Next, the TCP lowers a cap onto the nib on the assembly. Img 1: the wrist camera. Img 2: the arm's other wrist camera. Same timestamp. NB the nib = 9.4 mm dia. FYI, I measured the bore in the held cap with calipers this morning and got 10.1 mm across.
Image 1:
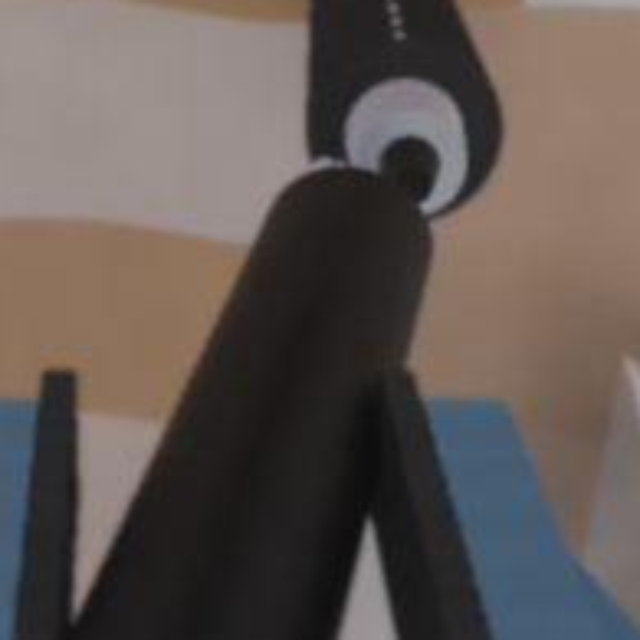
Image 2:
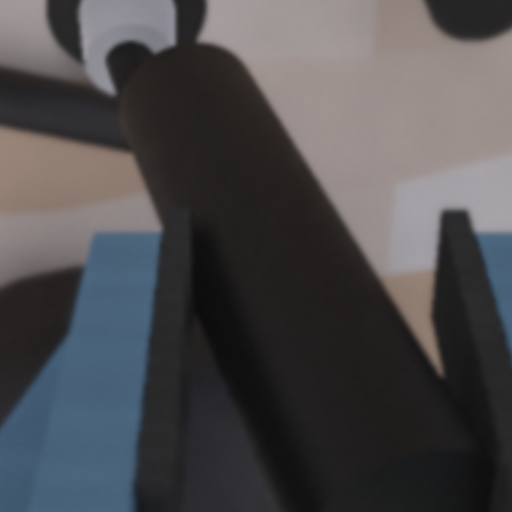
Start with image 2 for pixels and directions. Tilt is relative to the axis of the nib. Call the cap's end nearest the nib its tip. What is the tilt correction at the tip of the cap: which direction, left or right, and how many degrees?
Right, 10.3°

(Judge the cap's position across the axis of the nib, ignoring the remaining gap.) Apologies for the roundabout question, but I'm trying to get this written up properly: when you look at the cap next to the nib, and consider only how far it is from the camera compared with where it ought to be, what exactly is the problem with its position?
It's too close to the camera

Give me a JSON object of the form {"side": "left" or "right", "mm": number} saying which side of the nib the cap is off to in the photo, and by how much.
{"side": "right", "mm": 5}

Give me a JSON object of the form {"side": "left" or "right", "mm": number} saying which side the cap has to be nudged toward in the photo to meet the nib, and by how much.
{"side": "left", "mm": 5}

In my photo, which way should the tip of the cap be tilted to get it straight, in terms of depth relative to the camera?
Toward the camera
